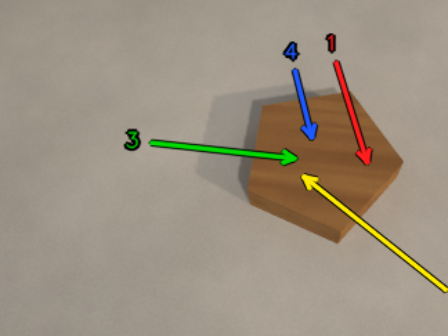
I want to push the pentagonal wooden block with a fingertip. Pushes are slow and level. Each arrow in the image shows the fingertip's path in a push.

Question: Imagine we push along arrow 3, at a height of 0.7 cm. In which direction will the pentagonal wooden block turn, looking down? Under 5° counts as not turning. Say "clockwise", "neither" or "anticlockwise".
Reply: neither
